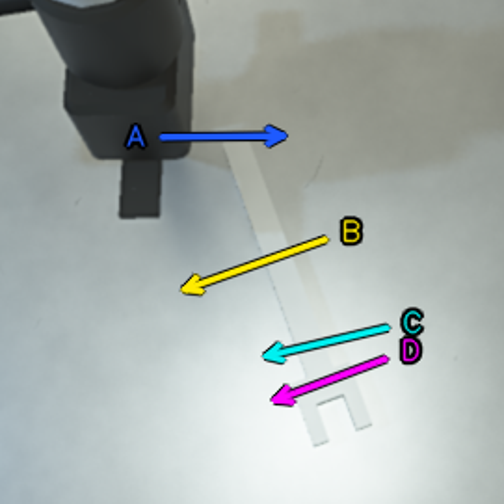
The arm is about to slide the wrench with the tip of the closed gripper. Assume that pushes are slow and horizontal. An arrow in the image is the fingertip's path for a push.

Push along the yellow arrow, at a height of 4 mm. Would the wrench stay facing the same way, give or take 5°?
No
